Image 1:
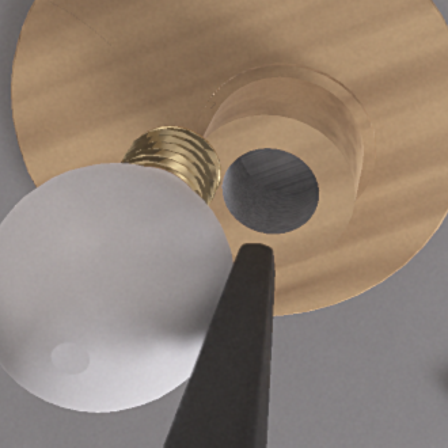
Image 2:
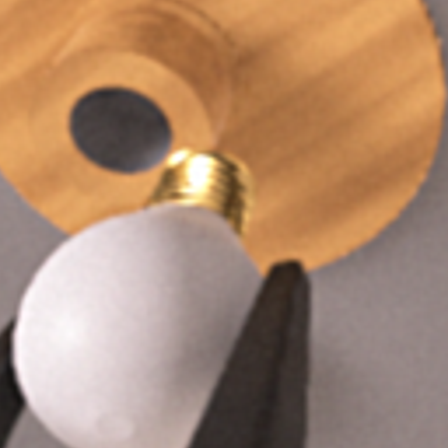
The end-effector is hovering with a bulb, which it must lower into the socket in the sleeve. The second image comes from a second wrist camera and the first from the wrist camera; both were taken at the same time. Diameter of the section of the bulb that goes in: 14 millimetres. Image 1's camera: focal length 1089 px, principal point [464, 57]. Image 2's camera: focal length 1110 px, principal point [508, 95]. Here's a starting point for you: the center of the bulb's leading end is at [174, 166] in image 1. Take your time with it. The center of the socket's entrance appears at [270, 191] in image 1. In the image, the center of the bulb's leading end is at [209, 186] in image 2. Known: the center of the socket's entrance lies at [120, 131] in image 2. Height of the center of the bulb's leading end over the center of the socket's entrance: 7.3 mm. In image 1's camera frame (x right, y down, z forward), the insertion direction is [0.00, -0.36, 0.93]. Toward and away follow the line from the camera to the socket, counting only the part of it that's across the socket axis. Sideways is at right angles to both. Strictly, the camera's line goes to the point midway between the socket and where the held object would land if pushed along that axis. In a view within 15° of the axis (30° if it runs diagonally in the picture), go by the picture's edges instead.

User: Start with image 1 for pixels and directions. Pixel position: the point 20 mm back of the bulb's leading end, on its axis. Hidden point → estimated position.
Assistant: [136, 236]
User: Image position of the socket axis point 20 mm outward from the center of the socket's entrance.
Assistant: [246, 261]
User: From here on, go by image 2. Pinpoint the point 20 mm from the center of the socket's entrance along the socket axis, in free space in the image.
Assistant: [75, 209]
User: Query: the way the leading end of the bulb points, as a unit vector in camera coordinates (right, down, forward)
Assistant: [-0.01, -0.48, 0.87]
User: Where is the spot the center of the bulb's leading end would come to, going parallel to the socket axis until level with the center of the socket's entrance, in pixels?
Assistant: [220, 159]
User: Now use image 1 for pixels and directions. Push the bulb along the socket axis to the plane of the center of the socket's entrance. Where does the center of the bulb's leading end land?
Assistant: [187, 144]
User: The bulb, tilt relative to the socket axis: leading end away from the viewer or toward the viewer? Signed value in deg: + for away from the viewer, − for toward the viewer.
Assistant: 0
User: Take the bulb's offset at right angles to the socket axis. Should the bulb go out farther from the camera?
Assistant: Yes
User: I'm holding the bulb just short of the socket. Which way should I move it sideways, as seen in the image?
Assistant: Right.
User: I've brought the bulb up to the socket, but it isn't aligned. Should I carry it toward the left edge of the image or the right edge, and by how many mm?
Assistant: The right edge, 14.5 mm
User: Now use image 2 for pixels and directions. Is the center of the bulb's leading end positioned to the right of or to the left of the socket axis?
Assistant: Right
